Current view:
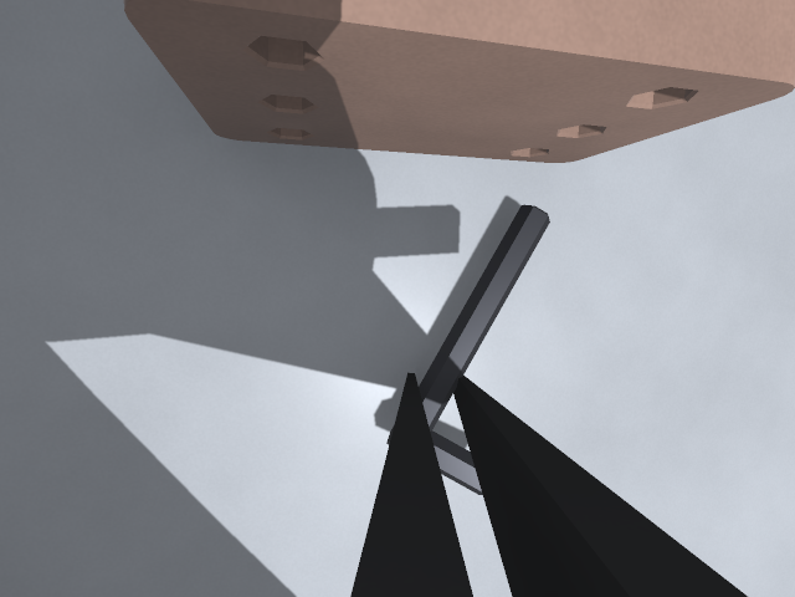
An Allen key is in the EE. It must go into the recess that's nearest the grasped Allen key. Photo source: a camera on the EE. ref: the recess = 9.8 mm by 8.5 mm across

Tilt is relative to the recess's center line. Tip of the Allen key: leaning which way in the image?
Right
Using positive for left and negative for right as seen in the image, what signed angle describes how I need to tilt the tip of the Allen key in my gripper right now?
25.2°
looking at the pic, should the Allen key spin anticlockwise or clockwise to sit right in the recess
clockwise
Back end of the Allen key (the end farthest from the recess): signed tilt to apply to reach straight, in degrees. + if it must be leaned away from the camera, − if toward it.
15.4°
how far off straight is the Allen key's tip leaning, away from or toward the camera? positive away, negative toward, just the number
+15.4°
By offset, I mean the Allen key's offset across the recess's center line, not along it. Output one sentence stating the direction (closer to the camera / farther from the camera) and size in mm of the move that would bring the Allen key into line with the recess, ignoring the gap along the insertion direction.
Move it 3.8 mm closer to the camera.
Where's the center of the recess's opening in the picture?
x=529, y=152
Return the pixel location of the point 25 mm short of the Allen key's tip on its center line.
x=492, y=290
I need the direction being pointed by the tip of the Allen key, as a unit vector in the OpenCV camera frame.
[0.49, -0.87, 0.01]
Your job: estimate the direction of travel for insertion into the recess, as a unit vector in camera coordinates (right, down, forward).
[0.02, -0.99, -0.11]
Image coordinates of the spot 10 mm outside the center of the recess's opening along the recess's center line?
x=527, y=191
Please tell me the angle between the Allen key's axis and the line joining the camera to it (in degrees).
71.4
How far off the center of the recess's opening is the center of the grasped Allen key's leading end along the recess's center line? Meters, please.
0.0152 m
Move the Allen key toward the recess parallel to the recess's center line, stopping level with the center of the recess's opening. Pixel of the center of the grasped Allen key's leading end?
x=539, y=155
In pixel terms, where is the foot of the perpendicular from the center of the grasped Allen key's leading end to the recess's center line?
x=526, y=210
